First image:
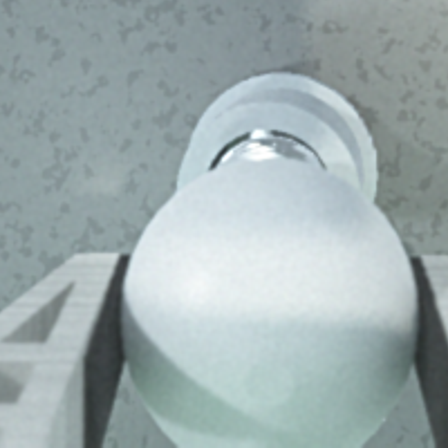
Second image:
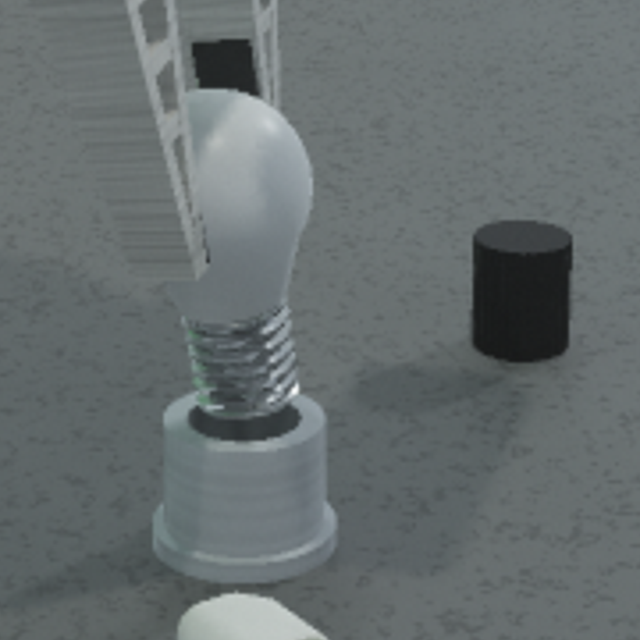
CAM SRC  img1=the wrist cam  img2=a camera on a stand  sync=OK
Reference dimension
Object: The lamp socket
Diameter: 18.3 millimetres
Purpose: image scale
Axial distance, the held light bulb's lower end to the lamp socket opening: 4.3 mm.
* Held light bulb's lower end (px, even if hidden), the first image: (270, 195)
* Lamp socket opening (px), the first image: (267, 196)
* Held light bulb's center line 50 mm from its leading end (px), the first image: (269, 377)
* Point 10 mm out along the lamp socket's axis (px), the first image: (259, 212)
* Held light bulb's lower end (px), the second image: (248, 395)
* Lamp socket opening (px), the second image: (244, 417)
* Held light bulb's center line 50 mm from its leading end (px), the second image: (199, 102)
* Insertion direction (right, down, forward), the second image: [0.00, 0.96, 0.28]
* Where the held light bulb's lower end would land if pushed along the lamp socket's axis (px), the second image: (249, 420)
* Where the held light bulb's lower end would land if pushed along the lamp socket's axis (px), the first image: (273, 188)
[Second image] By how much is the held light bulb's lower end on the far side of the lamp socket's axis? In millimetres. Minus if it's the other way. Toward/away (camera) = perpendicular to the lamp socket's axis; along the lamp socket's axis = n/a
-1
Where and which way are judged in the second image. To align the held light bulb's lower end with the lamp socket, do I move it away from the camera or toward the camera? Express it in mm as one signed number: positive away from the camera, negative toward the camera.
1
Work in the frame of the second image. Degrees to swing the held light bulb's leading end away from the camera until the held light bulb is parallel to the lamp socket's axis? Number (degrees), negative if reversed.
-4
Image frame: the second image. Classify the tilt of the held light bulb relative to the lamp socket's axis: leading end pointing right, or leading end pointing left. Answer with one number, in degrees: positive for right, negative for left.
8
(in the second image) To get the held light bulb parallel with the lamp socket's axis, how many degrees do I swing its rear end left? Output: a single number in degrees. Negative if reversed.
-8
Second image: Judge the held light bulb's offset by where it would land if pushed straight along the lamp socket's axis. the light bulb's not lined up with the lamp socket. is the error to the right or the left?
to the right
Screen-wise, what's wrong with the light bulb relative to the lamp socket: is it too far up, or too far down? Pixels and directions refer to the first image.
It's too far up on the screen.
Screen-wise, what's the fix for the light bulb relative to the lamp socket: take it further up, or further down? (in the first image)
Take it further down on the screen.
